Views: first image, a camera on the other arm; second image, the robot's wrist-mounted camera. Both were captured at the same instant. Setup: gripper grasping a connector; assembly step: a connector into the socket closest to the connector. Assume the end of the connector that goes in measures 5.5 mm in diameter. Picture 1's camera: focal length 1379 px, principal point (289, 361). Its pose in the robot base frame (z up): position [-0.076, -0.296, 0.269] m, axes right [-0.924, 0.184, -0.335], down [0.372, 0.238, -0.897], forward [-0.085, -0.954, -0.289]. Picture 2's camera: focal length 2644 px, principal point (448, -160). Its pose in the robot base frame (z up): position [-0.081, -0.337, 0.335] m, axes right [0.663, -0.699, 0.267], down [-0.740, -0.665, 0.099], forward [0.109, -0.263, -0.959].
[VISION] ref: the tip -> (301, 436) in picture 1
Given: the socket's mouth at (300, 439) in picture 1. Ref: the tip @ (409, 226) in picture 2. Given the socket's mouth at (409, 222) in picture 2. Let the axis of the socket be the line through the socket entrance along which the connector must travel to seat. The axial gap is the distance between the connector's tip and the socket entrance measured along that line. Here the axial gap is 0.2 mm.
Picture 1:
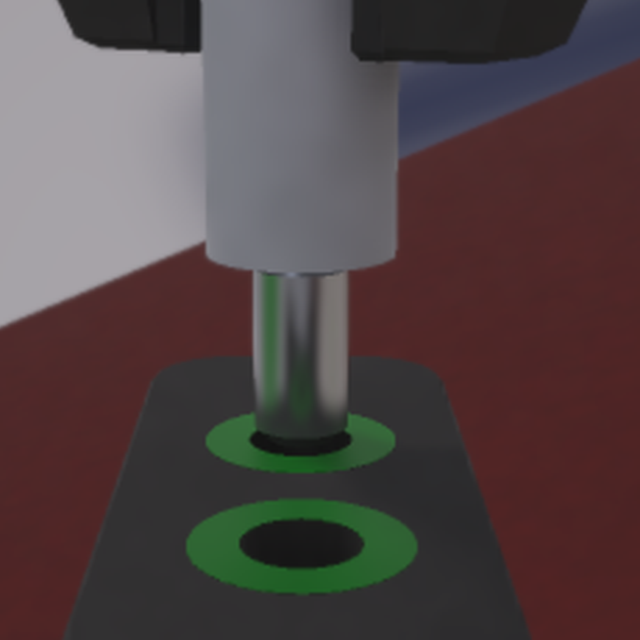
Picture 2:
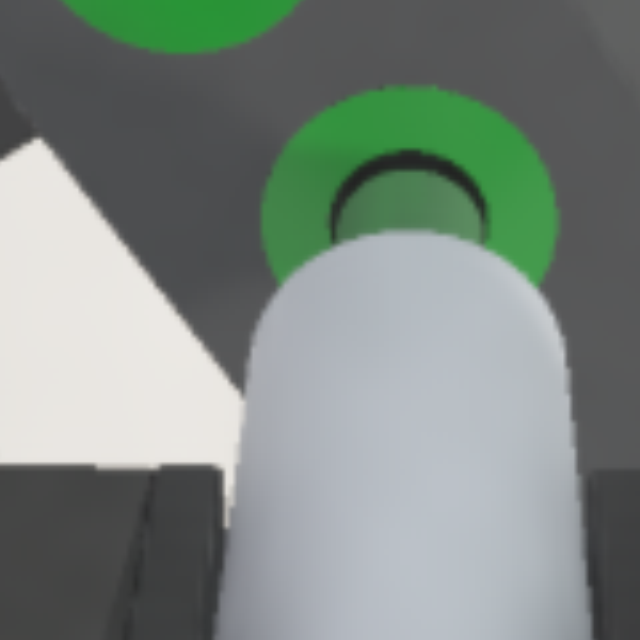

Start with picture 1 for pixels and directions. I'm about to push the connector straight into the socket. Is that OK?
Yes. It's lined up and straight, so slide it straight in.
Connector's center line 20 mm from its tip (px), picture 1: (300, 91)
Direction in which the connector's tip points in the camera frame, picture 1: [0.00, 0.96, 0.28]
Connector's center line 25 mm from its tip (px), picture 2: (404, 620)
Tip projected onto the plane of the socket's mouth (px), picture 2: (409, 224)
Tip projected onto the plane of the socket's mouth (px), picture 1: (301, 439)
